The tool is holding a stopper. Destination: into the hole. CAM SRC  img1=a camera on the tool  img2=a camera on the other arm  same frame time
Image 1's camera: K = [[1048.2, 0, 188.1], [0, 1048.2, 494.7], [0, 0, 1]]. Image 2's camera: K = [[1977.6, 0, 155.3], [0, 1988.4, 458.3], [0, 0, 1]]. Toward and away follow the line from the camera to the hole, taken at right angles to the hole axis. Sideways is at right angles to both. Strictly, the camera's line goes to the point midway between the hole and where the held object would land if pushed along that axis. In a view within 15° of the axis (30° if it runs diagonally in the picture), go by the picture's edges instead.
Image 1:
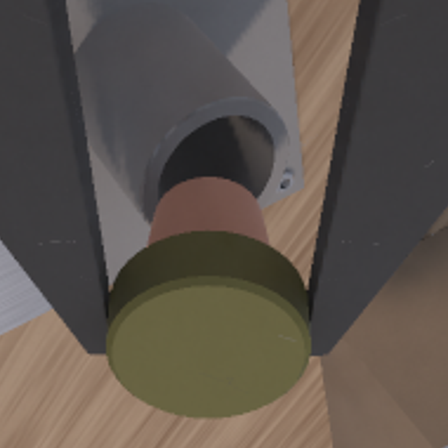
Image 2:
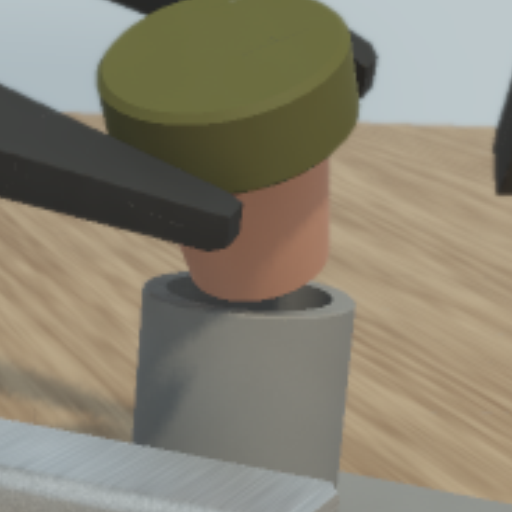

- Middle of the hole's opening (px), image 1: [217, 176]
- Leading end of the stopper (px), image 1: [208, 221]
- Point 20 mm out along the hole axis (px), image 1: [273, 244]
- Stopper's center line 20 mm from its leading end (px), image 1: [208, 303]
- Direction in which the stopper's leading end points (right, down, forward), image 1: [0.01, -0.82, 0.58]
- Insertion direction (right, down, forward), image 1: [-0.45, -0.72, 0.53]
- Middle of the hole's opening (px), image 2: [249, 292]
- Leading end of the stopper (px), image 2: [259, 258]
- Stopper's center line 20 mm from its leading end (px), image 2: [235, 130]
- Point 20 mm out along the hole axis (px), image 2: [261, 146]
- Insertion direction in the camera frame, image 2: [-0.07, 0.96, 0.29]
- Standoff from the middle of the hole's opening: 6 mm
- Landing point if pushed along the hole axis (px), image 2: [255, 301]
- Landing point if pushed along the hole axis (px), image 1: [193, 202]
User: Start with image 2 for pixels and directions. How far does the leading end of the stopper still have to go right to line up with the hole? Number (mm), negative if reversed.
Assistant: -1
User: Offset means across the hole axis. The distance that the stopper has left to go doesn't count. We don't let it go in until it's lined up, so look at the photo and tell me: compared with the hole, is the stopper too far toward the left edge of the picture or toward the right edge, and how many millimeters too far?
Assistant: Toward the right edge, 1 mm
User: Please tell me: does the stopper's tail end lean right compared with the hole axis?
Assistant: No
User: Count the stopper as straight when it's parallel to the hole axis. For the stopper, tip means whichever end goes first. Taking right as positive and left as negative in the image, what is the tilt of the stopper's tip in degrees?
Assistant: 12.8°
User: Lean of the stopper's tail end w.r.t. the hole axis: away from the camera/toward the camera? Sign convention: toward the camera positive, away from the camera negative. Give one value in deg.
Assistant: 24.4
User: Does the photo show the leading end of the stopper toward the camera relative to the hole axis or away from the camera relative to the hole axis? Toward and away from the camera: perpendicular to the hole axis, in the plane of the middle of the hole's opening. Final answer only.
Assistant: Toward
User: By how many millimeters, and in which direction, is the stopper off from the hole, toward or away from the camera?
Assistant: 6 mm toward the camera
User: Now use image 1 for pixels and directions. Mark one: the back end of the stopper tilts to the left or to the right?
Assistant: left
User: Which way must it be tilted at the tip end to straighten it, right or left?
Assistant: left
